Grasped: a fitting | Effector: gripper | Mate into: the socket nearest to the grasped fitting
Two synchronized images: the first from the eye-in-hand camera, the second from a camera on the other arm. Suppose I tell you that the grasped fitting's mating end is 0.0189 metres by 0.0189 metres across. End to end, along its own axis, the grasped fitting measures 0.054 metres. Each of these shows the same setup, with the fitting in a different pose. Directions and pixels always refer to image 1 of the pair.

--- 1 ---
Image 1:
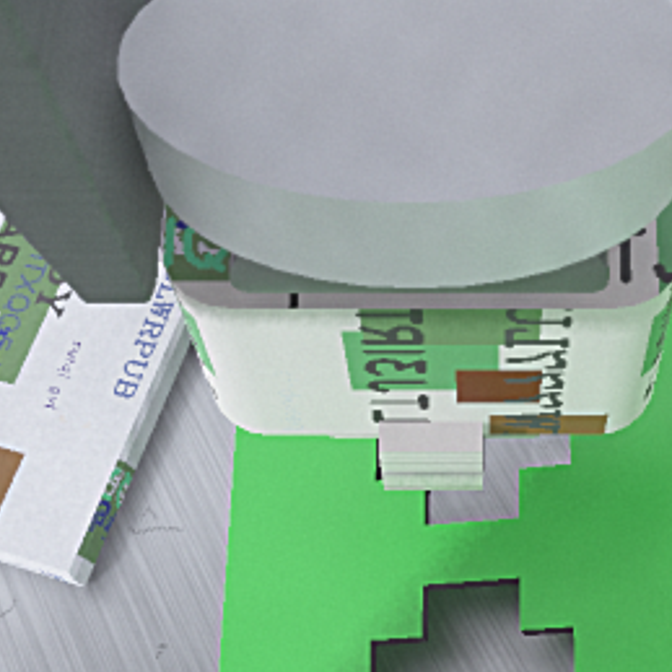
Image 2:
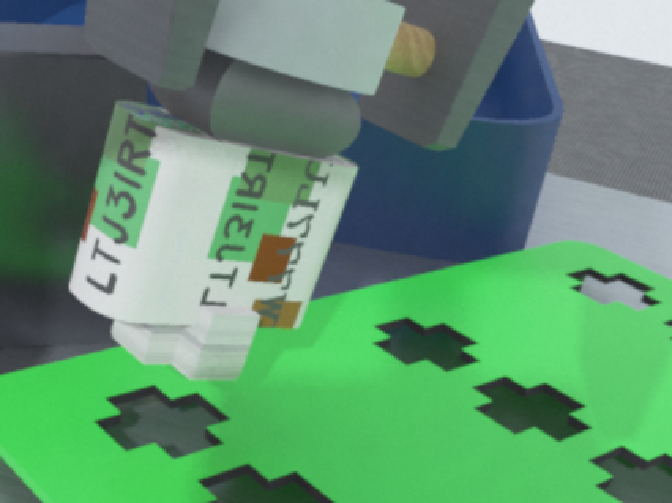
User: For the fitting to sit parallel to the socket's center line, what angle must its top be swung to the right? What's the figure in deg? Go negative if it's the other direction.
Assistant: -14

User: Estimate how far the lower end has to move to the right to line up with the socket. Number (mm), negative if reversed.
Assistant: 0.0

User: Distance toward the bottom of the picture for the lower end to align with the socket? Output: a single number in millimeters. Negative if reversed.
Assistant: -2.3

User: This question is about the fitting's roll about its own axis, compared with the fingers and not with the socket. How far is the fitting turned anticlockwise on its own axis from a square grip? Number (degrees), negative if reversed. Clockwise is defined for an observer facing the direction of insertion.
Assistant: 0

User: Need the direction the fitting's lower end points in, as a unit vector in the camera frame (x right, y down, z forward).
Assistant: [0.00, 0.40, 0.92]

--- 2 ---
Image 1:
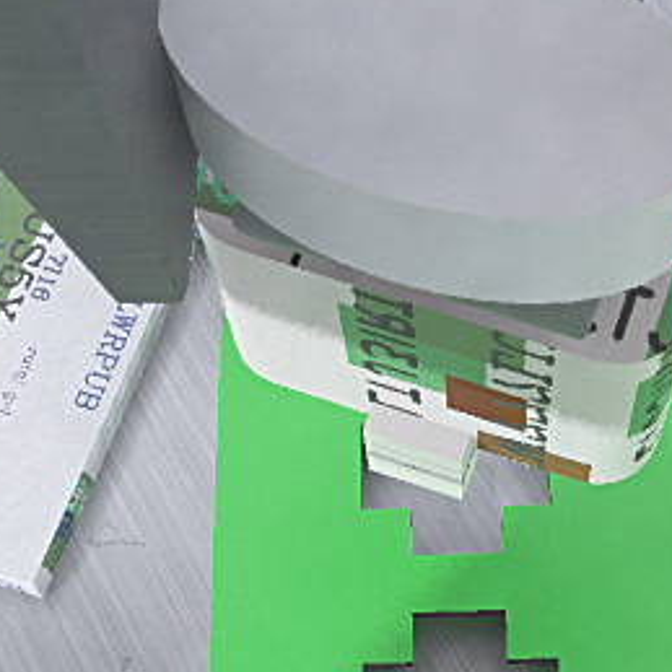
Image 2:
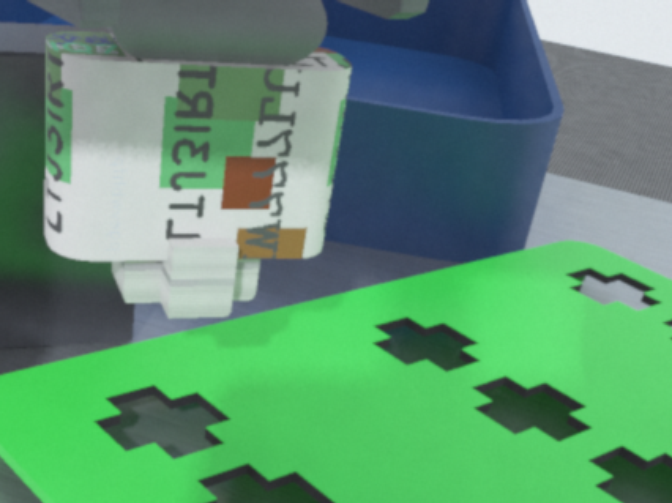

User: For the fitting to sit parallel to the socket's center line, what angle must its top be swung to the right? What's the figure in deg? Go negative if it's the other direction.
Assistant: 0

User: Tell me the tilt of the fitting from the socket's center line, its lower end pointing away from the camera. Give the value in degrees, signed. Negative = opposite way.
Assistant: 0

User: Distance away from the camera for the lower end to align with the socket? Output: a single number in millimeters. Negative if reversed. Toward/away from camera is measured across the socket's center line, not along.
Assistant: 2.1

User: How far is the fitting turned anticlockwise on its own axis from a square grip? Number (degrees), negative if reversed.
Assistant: -19

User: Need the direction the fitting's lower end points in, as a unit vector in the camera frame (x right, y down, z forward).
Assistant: [0.00, 0.40, 0.92]

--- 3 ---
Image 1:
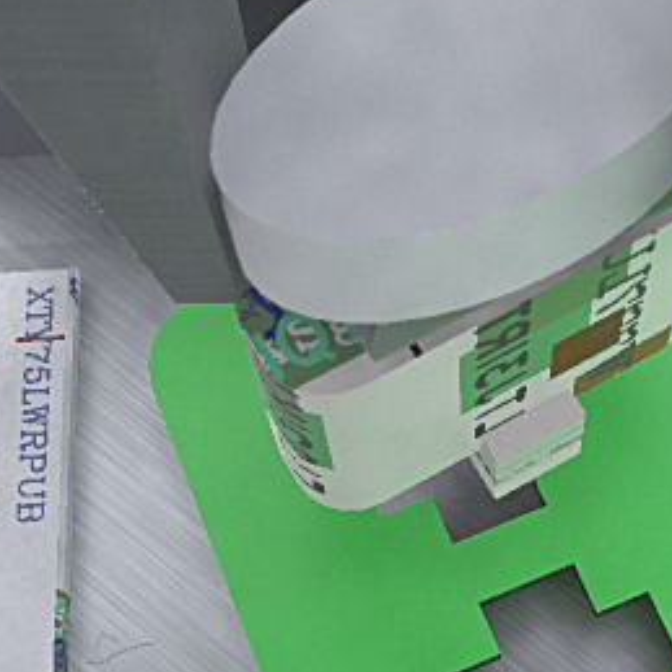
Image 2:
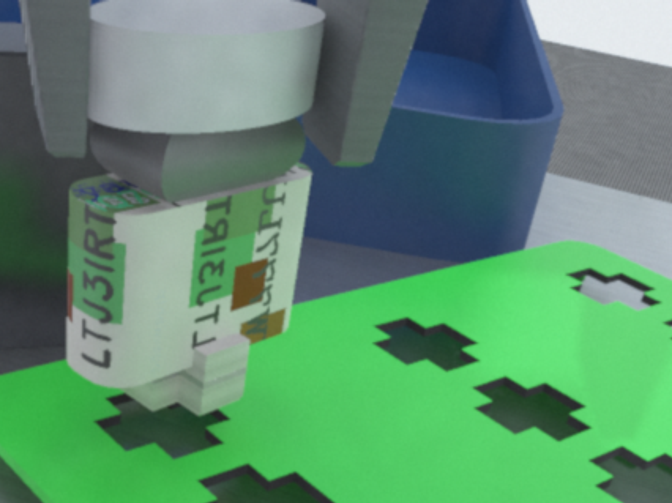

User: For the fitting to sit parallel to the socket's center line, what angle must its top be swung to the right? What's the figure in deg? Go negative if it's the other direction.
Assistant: 0

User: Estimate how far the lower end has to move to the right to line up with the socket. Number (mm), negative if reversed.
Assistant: -2.5

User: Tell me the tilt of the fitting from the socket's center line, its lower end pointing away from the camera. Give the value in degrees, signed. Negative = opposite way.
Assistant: 0

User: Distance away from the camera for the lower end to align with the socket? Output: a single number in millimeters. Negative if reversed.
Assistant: -1.3

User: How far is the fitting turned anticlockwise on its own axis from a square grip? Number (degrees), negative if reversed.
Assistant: 30

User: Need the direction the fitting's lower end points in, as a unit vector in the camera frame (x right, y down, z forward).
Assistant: [0.00, 0.40, 0.92]

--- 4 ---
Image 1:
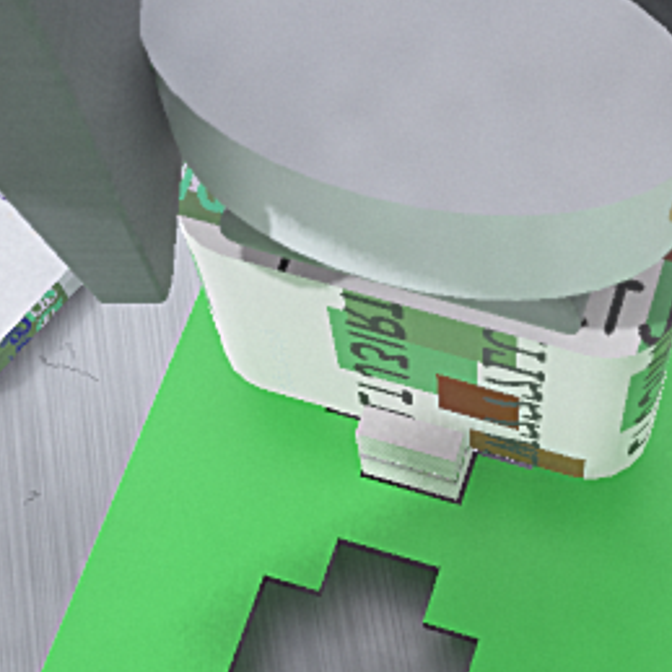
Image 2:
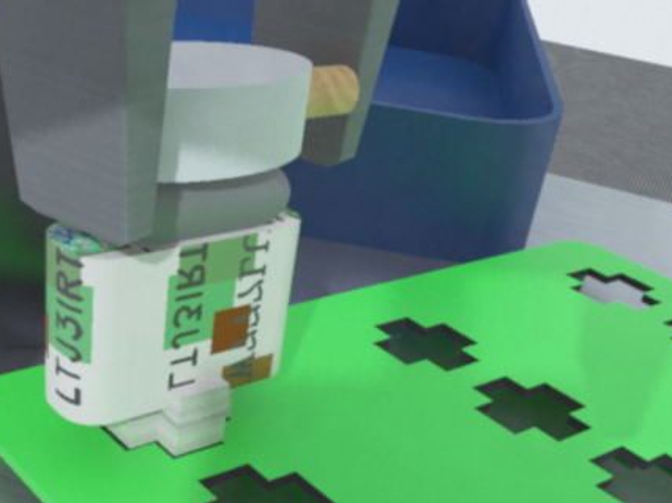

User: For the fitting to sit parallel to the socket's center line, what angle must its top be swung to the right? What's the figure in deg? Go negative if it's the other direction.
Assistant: 0

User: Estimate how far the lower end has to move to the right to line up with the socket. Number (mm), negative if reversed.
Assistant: 0.1

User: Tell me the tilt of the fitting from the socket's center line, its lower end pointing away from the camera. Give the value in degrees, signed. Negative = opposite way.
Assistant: 0

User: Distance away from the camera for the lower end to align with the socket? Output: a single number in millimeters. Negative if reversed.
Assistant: 0.3

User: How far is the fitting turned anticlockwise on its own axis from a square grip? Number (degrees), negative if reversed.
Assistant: -17

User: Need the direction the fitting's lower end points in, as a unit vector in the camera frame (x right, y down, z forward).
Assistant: [0.00, 0.40, 0.92]
